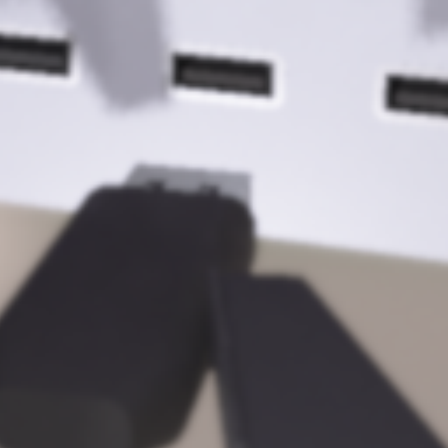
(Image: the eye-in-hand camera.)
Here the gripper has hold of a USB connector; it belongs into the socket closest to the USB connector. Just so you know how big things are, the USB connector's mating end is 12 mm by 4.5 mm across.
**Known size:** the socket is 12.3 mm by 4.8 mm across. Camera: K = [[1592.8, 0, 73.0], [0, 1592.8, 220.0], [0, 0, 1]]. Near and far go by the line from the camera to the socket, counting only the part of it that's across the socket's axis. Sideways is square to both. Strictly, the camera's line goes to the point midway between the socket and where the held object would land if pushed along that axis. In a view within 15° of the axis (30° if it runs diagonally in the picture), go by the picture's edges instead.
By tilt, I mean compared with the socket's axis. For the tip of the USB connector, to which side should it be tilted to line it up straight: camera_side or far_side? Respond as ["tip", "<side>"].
["tip", "camera_side"]
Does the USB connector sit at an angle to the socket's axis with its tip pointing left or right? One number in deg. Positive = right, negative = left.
0
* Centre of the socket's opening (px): [222, 74]
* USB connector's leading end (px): [193, 188]
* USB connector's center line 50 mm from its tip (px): [61, 419]
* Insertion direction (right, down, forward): [0.32, -0.45, 0.83]
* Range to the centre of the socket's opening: 18.5 cm
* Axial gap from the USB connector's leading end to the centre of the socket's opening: 2.7 cm
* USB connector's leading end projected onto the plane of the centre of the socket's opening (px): [254, 83]
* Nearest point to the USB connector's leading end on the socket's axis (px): [156, 178]
